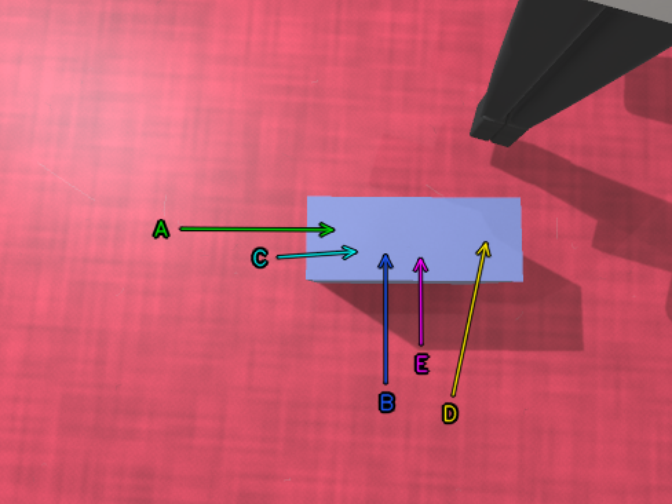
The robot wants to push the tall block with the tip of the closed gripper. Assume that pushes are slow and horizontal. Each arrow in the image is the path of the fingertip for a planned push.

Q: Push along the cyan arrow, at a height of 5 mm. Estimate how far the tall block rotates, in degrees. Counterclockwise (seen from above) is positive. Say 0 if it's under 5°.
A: 0
